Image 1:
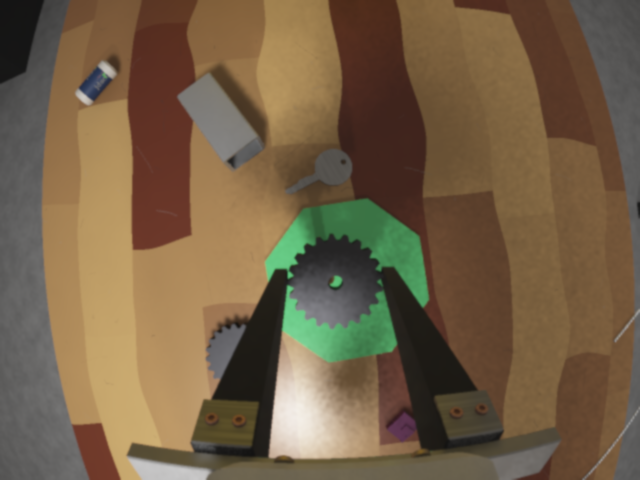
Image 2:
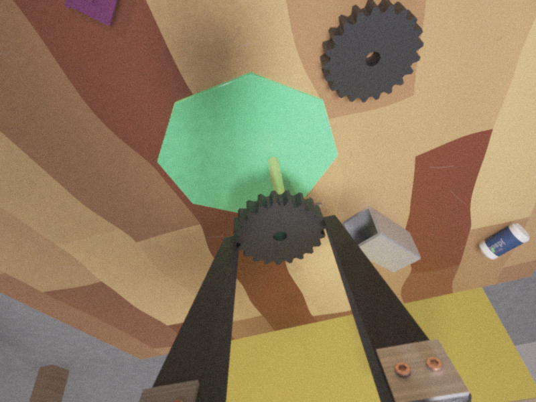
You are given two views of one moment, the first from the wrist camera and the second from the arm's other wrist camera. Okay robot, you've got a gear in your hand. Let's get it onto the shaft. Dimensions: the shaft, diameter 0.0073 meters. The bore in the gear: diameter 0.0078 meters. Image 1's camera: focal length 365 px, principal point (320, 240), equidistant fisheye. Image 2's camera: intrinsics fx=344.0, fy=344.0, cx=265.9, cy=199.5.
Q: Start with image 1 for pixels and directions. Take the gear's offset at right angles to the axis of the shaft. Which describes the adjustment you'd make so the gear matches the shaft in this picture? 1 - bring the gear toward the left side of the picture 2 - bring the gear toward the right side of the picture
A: 1

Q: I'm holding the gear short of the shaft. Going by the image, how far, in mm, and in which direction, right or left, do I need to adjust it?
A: 3 mm, left

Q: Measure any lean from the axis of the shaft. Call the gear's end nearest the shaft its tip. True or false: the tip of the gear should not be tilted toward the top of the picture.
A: True
